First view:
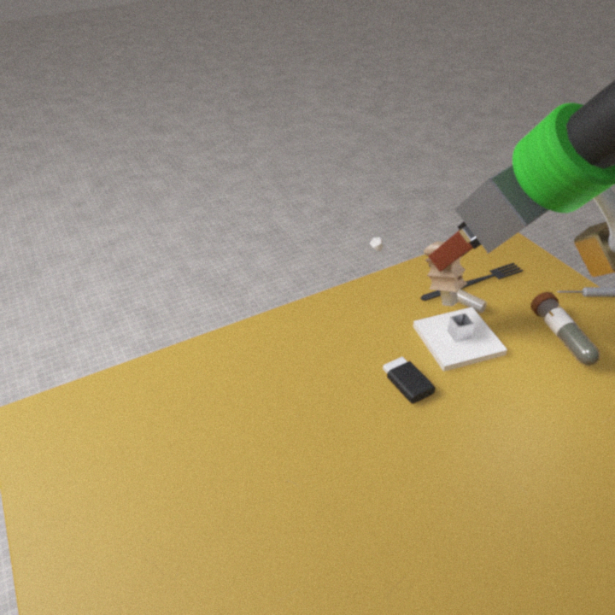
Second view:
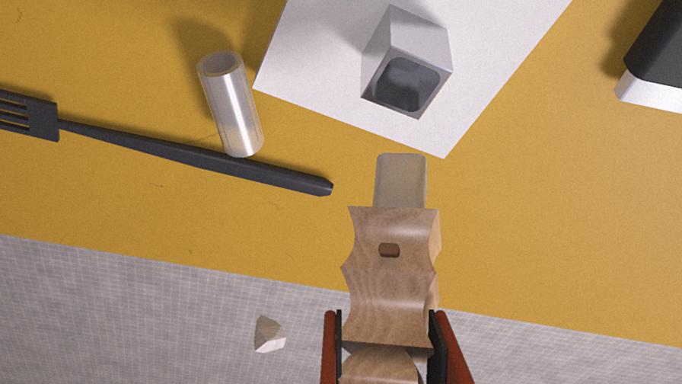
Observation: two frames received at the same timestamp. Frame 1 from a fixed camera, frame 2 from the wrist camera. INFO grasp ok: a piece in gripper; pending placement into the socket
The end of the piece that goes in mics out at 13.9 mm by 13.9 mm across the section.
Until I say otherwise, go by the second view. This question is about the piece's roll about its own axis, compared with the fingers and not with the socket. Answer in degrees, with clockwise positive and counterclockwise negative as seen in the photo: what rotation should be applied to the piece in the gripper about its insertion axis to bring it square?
+10°

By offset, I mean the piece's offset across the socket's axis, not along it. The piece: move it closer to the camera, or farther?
Closer

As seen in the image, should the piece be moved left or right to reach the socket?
Right

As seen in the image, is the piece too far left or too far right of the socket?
Too far left

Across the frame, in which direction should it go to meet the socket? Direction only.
right

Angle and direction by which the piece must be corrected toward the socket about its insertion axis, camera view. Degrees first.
33° clockwise

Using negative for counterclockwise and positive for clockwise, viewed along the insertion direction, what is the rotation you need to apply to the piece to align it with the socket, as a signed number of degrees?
+33°

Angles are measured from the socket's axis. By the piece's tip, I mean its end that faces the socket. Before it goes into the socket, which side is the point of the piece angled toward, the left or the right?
It's angled toward the right.

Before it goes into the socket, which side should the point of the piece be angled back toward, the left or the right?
It should be angled back toward the left.

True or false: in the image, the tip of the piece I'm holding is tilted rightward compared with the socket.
True

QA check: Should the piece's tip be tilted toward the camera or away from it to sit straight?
The tip should be tilted 21° away from the camera.

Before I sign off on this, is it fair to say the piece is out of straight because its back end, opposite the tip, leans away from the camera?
Yes
